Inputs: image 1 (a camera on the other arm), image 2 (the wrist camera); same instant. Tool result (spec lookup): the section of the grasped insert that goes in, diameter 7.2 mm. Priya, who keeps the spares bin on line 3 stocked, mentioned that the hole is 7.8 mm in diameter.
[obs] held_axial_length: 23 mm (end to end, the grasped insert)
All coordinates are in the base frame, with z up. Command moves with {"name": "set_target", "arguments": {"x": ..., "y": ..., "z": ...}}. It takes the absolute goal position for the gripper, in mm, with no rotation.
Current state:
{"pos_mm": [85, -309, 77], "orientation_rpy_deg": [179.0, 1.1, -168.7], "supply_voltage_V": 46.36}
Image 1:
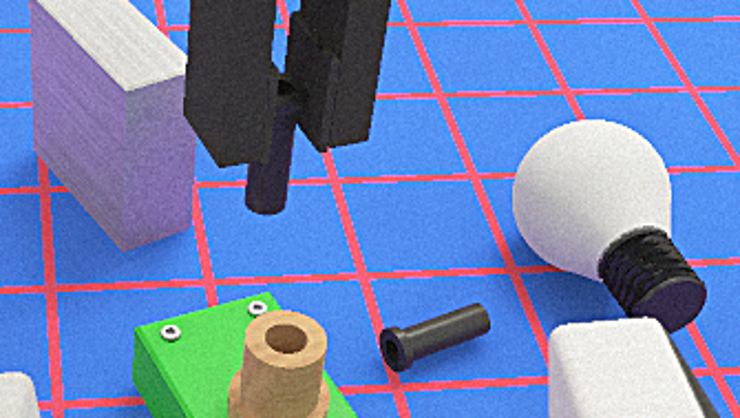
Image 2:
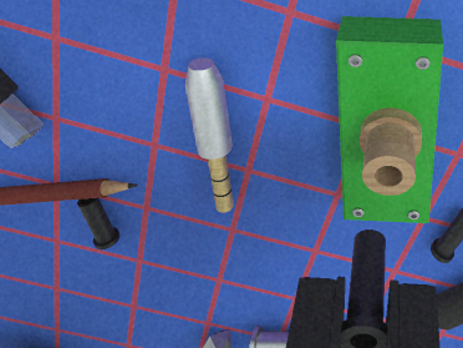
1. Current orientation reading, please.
[179.0, 1.1, -168.7]

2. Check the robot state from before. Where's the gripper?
[85, -309, 77]

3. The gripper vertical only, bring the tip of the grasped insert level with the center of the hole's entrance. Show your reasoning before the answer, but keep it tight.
Now at [85, -309, 77]
Move by [0, 0, -27]
x: 85 + 0 = 85
y: -309 + 0 = -309
z: 77 - 27 = 50
=> {"name": "set_target", "arguments": {"x": 85, "y": -309, "z": 50}}
